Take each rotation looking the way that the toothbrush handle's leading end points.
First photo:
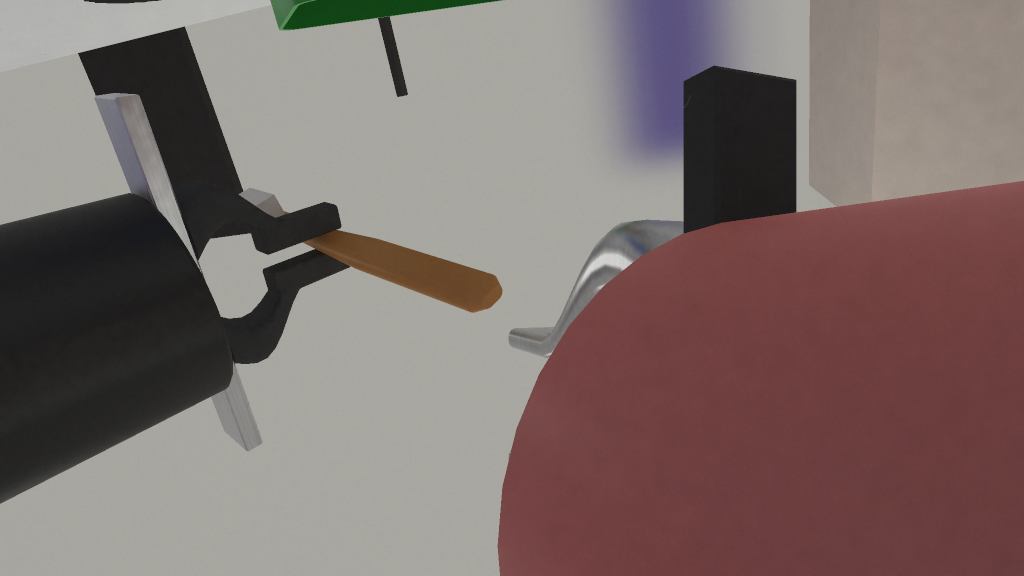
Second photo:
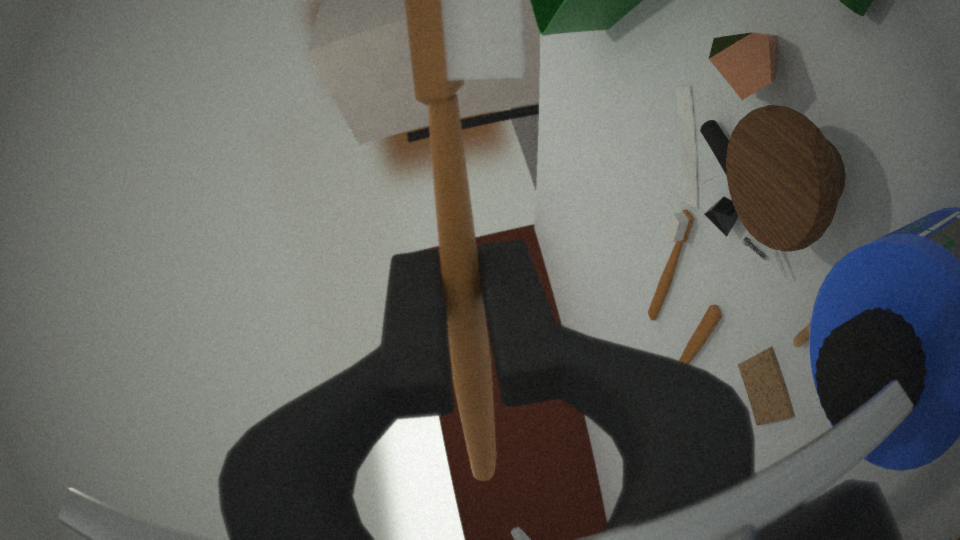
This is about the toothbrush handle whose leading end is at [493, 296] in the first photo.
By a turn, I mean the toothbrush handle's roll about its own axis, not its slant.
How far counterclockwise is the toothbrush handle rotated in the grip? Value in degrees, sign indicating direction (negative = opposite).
-15
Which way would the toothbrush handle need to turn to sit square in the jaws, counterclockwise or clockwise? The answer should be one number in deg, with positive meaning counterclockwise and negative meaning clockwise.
15
